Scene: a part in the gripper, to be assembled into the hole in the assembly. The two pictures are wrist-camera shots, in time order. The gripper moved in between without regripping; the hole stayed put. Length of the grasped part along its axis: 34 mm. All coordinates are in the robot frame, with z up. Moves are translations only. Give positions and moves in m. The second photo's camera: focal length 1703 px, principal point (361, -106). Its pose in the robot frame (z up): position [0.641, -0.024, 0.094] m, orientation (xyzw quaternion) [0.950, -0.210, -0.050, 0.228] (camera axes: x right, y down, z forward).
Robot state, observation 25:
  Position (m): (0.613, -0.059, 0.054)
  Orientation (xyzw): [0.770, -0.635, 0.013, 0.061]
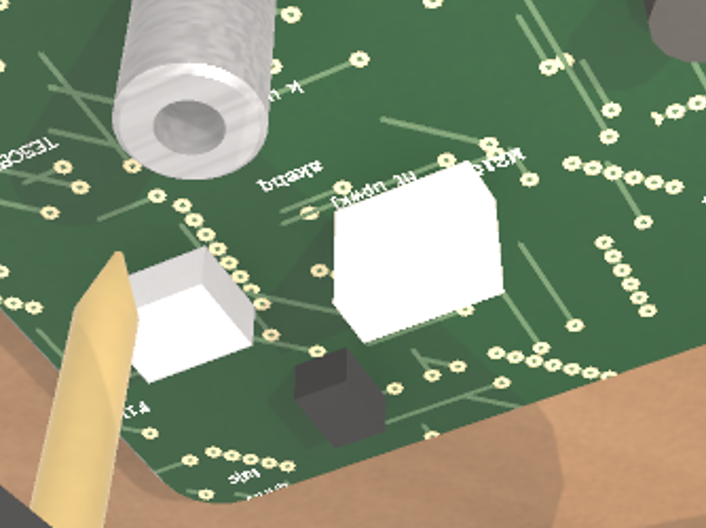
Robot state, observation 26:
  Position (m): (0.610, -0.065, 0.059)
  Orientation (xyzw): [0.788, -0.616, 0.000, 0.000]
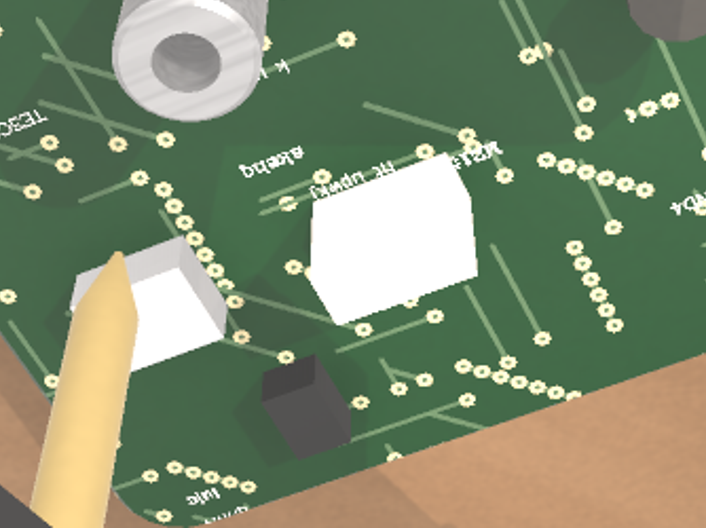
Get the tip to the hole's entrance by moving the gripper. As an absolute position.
(0.612, -0.064, 0.045)
